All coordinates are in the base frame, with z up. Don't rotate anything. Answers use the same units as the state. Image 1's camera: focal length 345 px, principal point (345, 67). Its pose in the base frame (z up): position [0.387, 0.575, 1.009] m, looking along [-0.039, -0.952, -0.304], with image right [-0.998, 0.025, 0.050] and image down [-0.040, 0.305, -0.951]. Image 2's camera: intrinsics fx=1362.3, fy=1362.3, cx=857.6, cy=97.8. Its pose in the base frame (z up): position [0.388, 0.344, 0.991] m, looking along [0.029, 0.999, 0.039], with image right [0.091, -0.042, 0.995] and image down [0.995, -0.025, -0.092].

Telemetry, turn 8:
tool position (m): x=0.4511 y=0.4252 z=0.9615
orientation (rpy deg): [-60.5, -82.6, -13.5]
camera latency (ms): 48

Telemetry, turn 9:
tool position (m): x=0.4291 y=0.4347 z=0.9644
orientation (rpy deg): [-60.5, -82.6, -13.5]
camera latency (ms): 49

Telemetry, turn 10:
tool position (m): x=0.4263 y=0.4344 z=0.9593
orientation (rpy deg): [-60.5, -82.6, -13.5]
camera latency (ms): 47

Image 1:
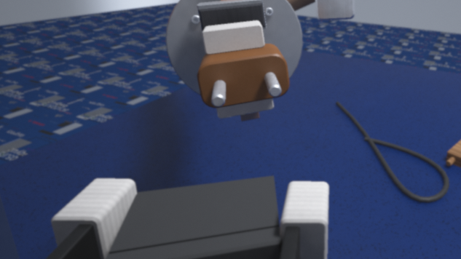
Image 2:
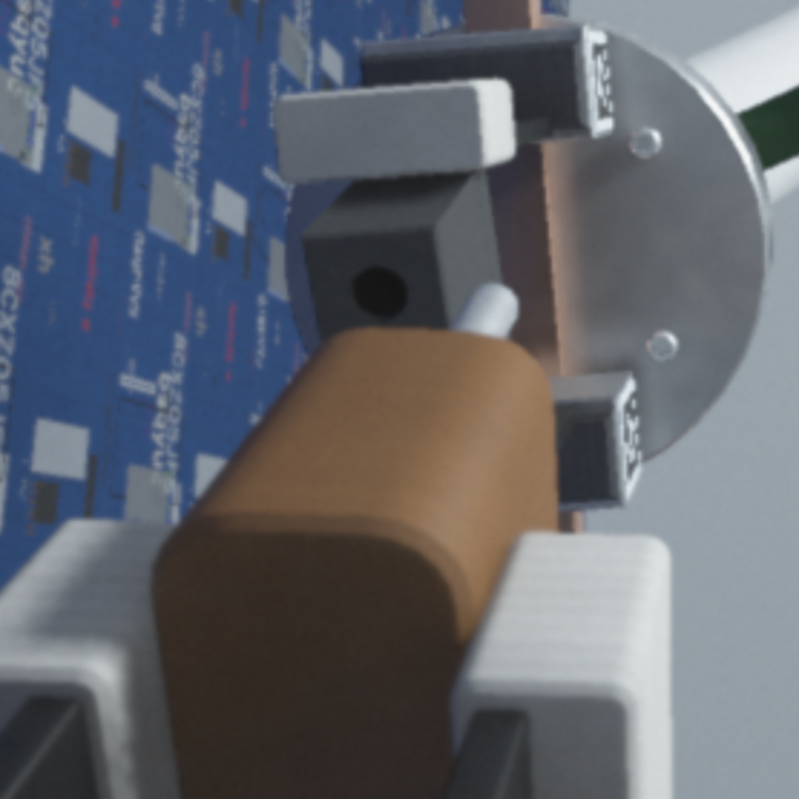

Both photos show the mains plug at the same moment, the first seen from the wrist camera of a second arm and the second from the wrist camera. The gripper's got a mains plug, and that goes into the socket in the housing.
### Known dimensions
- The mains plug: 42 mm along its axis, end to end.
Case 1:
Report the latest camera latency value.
47 ms

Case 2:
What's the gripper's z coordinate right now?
0.9593 m

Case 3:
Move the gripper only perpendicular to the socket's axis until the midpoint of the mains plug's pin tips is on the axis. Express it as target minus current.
x=0.0098 y=0.0027 z=-0.0195

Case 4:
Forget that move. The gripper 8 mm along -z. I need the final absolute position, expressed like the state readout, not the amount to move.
x=0.4263 y=0.4344 z=0.9513
